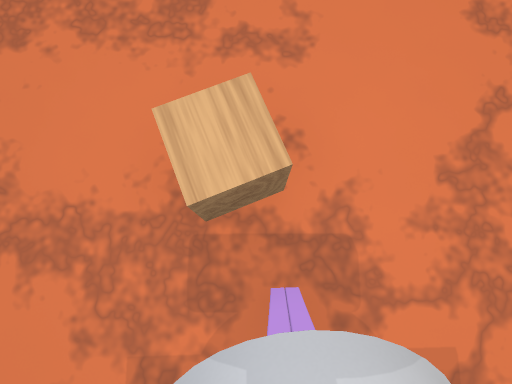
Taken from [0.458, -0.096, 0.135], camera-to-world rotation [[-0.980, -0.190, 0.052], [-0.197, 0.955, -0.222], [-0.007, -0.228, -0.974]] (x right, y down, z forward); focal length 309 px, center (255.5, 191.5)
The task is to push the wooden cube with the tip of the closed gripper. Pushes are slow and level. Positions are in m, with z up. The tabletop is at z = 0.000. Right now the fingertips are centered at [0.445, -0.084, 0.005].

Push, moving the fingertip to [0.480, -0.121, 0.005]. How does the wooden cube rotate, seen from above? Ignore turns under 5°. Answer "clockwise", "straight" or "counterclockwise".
clockwise
